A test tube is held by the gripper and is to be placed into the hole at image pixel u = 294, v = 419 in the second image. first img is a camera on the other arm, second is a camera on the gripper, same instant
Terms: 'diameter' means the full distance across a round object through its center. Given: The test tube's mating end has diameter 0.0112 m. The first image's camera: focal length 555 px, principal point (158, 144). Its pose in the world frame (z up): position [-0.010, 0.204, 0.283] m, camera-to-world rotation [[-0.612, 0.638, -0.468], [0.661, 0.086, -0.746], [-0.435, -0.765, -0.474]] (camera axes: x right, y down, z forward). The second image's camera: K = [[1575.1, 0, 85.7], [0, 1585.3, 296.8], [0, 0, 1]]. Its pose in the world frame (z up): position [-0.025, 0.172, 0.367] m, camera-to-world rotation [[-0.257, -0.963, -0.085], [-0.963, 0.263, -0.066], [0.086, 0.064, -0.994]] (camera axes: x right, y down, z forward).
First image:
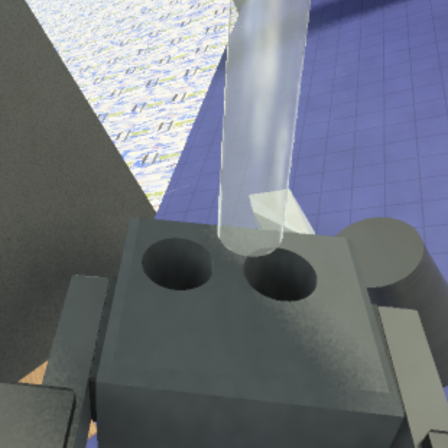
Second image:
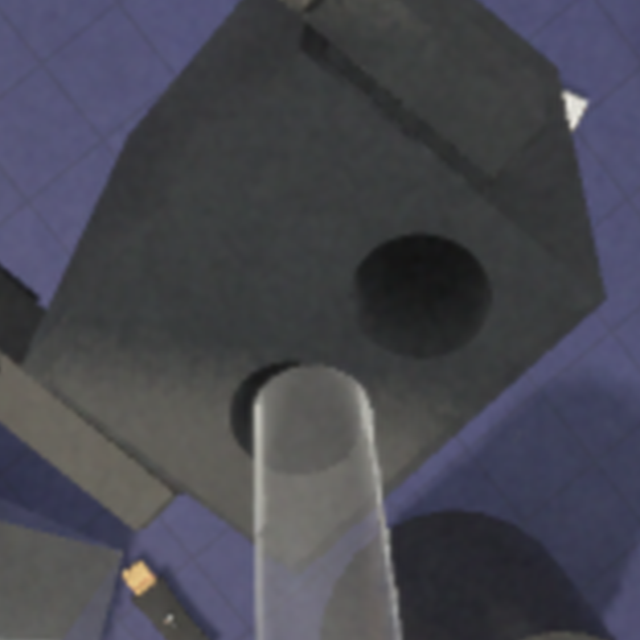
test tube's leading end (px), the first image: (249, 238)
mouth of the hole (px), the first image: (279, 273)
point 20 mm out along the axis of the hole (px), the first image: (299, 188)
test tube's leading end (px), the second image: (311, 410)
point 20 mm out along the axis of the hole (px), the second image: (278, 529)
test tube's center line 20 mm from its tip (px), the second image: (320, 533)
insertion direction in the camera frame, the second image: [0.19, -0.45, 0.87]
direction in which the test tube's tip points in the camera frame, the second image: [0.09, -0.46, 0.88]
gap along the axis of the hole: 10.5 mm
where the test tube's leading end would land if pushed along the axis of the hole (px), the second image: (318, 357)
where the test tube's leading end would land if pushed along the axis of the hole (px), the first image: (241, 280)
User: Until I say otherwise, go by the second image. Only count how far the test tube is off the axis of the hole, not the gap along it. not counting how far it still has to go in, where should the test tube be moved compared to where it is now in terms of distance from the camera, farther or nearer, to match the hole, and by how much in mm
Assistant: farther, 7.8 mm
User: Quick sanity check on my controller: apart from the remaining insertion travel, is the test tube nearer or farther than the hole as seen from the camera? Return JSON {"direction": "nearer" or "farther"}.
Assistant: {"direction": "nearer"}
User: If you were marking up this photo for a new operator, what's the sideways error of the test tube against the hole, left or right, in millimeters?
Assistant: Right, 1.5 mm
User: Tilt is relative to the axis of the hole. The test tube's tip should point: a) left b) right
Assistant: b
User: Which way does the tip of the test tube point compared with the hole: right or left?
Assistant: Left
